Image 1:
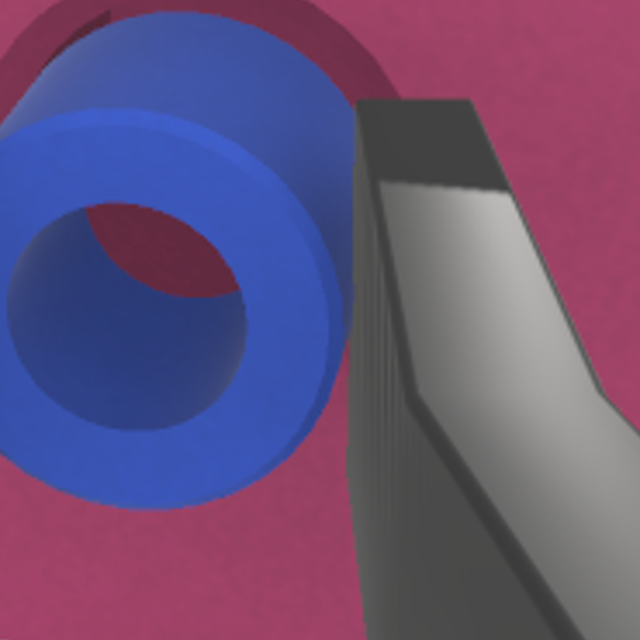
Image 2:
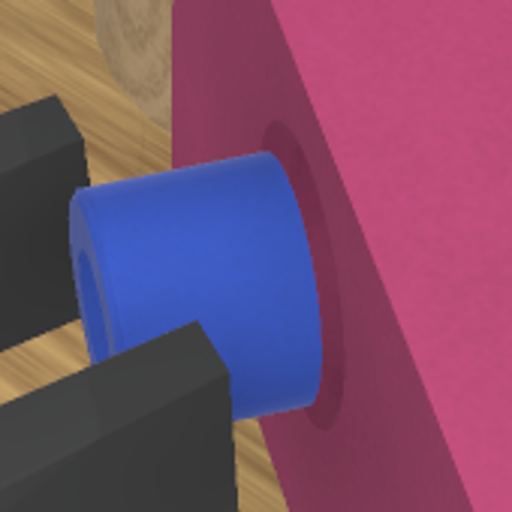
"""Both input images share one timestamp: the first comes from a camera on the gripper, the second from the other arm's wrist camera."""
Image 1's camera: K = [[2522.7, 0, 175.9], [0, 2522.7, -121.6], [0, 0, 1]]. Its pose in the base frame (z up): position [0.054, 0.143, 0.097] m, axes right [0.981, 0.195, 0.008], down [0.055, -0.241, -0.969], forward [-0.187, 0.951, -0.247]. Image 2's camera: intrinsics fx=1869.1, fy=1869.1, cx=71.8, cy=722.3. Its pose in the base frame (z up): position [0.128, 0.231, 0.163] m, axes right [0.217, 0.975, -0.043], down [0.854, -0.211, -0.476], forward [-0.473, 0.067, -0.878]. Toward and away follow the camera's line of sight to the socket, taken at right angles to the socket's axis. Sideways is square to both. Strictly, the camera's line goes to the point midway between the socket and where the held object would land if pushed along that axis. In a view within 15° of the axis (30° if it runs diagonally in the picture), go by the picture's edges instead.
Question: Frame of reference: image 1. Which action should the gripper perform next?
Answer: It's lined up and straight, so slide it straight in.

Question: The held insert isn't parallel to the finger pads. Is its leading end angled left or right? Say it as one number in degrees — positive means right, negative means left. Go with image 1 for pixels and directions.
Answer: 11
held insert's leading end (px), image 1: (189,196)
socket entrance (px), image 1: (193,189)
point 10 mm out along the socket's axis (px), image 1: (154,262)
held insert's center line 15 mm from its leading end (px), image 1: (128,313)
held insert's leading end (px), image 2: (285,280)
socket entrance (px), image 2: (298,278)
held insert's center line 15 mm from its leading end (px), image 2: (101,318)
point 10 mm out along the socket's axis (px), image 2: (176,303)
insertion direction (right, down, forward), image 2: [0.98, -0.21, 0.07]
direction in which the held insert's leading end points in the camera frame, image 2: [0.98, -0.21, 0.06]
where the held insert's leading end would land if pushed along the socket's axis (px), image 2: (298,278)
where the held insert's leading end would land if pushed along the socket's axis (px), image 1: (193,188)
